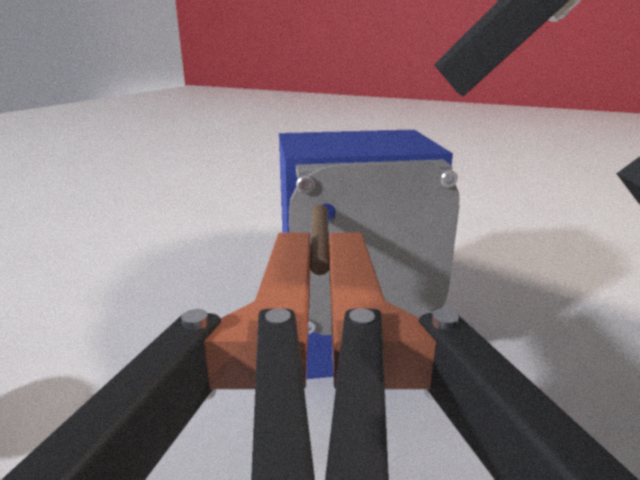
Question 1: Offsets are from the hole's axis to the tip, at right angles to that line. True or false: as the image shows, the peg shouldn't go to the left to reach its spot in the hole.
True
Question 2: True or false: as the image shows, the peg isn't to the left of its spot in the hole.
False
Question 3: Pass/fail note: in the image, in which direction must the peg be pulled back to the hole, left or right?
Right
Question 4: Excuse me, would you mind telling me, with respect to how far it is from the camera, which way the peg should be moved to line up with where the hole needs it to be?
Farther from the camera
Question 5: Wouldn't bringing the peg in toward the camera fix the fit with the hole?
No
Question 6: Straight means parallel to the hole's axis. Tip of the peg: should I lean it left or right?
Left.
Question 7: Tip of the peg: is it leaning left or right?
Right.
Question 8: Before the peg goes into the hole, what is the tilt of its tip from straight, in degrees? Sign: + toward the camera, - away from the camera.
-3°
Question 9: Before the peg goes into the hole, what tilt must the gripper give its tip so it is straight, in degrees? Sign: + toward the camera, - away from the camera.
+3°
